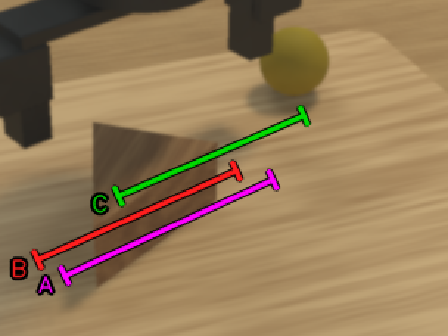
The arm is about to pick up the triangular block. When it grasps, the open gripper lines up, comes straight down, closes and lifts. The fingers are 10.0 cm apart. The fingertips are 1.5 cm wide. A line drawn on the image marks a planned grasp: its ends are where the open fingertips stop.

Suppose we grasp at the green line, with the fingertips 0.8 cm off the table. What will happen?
A finger hits the triangular block on the way in.
